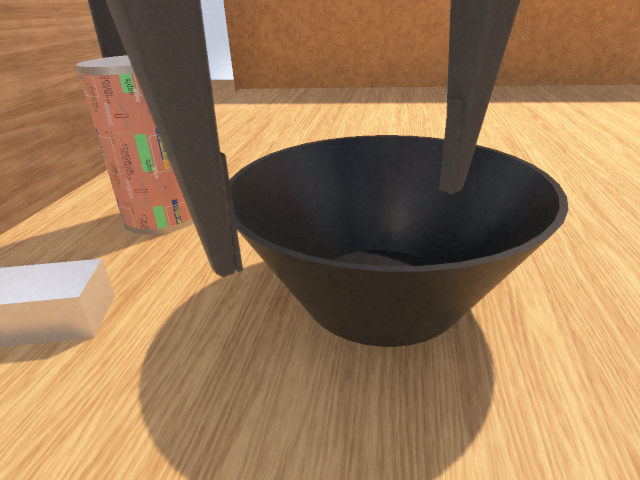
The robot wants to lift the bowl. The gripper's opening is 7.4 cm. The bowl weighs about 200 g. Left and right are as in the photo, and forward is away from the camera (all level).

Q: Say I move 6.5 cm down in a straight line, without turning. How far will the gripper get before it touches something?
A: About 2.8 cm
